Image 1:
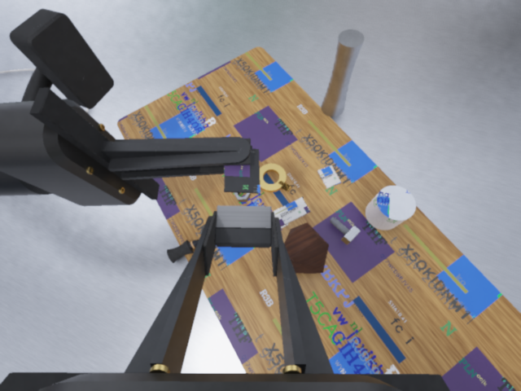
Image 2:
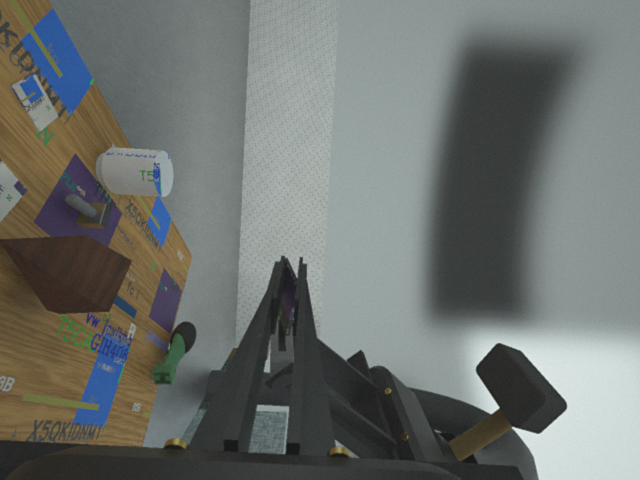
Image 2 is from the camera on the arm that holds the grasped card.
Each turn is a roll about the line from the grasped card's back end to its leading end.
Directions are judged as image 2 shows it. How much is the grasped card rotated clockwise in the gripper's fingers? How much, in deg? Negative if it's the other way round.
-19.3
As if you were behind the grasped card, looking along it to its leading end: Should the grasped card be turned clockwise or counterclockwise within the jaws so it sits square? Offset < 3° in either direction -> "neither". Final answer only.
Clockwise
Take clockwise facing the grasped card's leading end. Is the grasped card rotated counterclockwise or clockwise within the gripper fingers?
Clockwise
